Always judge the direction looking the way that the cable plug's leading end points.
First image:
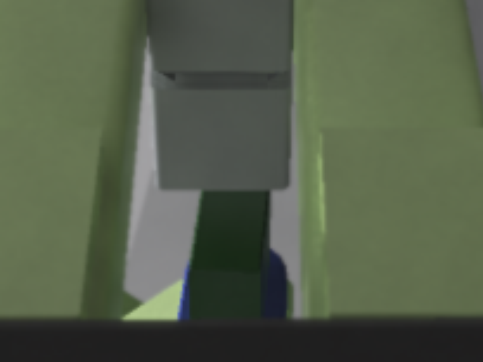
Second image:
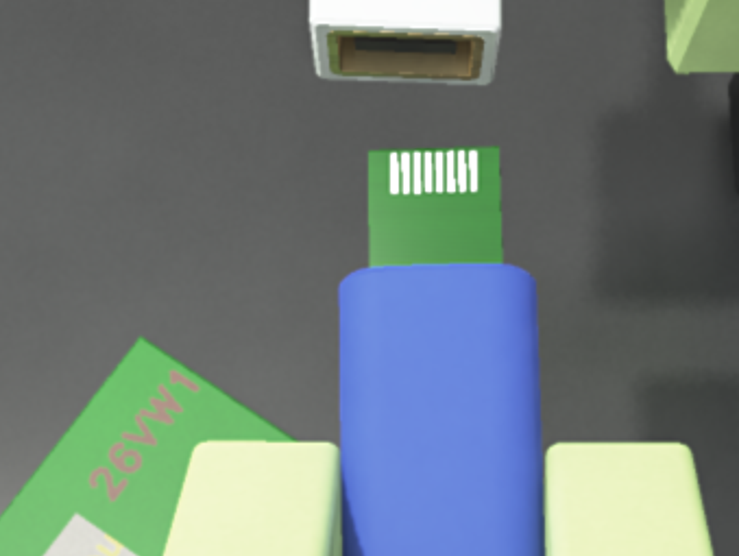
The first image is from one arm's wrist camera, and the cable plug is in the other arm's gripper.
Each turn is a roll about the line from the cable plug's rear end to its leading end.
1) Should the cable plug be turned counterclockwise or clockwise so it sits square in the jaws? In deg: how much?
2° clockwise
